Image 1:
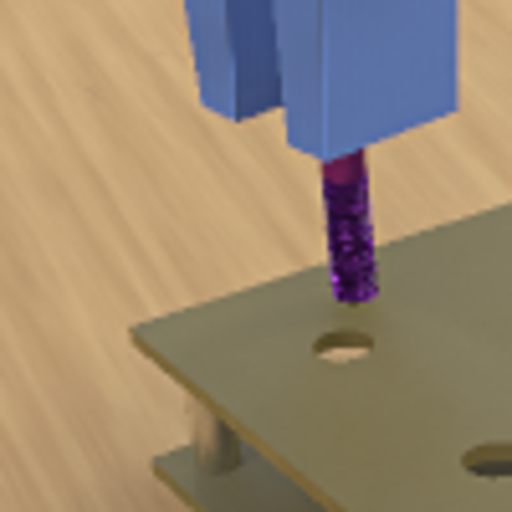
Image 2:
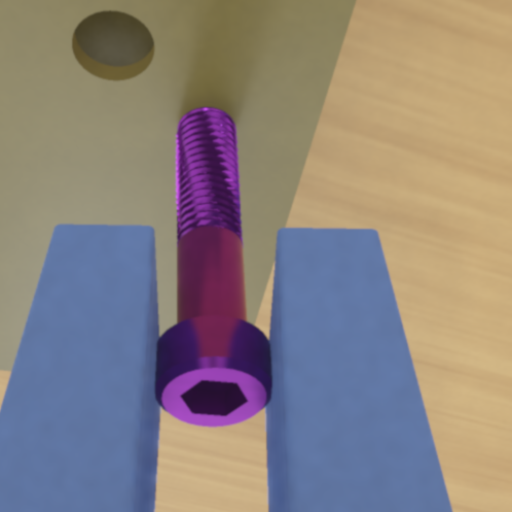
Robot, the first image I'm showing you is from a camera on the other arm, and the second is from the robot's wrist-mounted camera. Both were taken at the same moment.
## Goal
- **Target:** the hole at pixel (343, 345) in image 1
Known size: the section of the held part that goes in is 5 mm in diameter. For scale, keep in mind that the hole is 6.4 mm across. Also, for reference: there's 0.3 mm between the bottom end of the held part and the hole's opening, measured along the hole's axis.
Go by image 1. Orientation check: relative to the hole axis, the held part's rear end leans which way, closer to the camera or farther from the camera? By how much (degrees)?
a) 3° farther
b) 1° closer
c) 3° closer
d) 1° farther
a
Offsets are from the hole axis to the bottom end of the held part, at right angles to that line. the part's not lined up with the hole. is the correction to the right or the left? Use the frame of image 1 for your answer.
to the left
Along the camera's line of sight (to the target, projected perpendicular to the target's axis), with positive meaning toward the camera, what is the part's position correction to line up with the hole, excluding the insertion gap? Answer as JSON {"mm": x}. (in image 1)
{"mm": 10.4}
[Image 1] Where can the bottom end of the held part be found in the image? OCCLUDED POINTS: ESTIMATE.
(355, 294)
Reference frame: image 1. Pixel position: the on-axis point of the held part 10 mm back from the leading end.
(347, 204)
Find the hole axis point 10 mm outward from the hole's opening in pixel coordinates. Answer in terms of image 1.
(333, 255)
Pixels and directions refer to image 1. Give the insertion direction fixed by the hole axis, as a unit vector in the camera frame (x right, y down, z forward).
[0.02, 0.78, 0.62]
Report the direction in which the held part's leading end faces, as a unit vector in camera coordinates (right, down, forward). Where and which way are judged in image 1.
[0.02, 0.81, 0.58]
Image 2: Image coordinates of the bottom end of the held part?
(206, 128)
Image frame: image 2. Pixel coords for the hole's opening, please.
(113, 46)
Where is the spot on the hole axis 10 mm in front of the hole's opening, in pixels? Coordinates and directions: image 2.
(101, 128)
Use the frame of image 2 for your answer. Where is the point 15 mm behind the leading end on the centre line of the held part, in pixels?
(210, 266)
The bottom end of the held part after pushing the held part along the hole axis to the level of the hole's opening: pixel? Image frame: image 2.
(206, 126)
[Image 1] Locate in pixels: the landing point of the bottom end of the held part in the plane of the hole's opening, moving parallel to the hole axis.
(355, 297)
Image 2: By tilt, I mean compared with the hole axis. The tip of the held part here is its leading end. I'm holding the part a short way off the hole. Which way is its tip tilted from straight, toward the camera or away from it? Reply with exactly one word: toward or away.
toward
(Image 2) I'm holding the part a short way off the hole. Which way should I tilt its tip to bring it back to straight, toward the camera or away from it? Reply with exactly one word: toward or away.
away
